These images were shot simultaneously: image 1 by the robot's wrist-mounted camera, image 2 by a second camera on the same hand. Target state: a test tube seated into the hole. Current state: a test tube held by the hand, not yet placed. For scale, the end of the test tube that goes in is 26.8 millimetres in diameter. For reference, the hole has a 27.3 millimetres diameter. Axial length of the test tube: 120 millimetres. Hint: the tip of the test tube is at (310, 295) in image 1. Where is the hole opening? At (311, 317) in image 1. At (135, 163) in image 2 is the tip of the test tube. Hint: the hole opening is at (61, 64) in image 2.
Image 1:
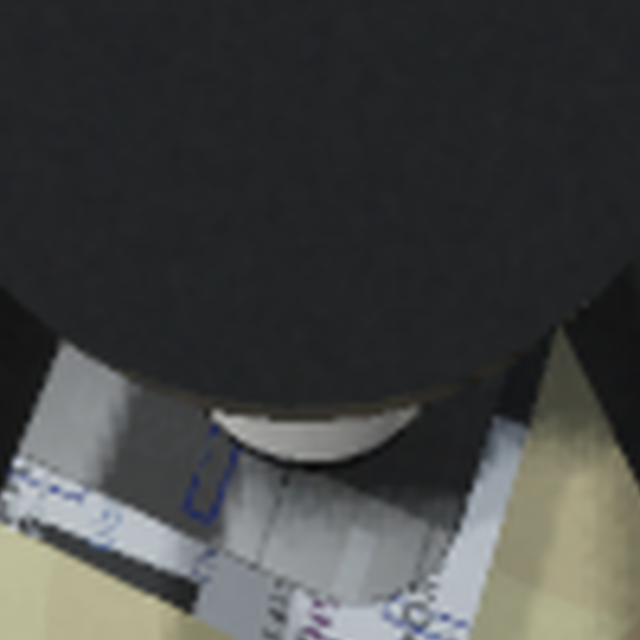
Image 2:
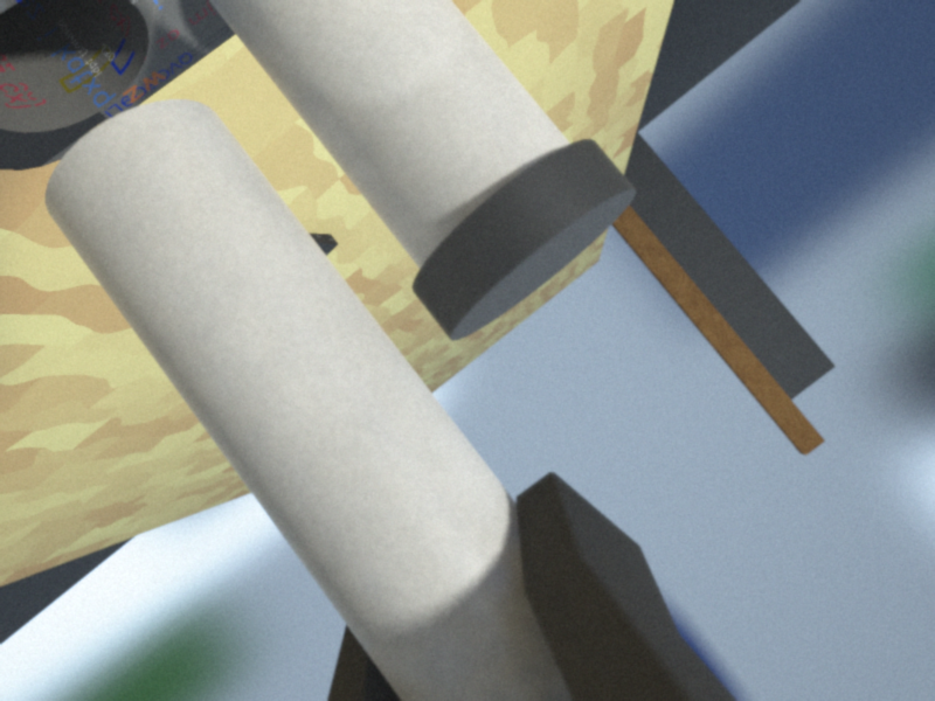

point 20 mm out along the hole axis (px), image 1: (310, 293)
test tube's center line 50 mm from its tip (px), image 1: (308, 210)
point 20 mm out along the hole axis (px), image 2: (140, 169)
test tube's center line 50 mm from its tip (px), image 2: (345, 444)
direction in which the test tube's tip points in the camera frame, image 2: [-0.61, -0.78, 0.11]
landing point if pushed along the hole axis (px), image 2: (61, 64)
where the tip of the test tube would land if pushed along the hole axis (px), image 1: (311, 317)

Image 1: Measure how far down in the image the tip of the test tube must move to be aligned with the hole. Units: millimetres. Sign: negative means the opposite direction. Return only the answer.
0

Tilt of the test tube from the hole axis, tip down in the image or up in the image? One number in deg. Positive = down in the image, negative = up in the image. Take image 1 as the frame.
0

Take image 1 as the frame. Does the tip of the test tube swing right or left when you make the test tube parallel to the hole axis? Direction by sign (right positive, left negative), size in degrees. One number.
0
